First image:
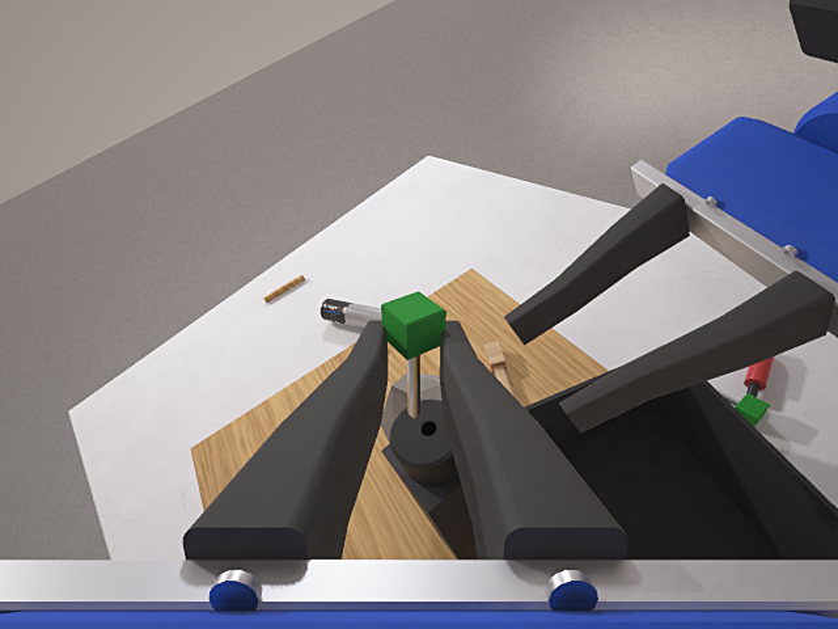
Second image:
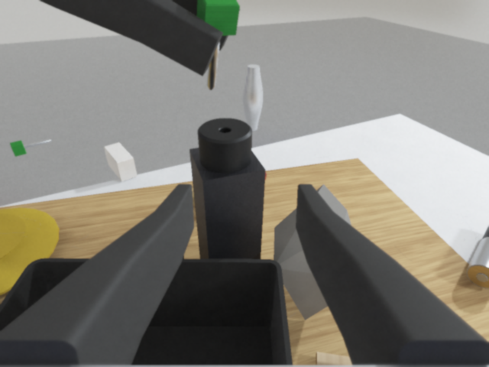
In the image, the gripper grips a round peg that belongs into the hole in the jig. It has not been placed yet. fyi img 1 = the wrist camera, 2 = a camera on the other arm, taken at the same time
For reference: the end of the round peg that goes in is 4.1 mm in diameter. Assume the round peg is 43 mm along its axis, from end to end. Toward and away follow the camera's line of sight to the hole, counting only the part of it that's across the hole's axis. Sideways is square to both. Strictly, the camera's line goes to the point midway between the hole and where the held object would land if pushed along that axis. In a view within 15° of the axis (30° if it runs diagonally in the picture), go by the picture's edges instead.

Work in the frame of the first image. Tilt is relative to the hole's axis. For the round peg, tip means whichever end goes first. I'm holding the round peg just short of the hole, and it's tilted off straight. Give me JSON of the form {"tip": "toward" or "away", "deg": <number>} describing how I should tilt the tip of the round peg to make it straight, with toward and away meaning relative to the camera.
{"tip": "away", "deg": 7}

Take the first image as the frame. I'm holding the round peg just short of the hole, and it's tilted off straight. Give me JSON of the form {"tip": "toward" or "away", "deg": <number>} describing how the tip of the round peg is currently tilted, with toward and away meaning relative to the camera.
{"tip": "toward", "deg": 7}

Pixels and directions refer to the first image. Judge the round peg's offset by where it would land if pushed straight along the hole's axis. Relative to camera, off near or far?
Near

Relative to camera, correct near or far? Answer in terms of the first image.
Far

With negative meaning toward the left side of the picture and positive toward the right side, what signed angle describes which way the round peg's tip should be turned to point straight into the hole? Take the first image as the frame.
+18°
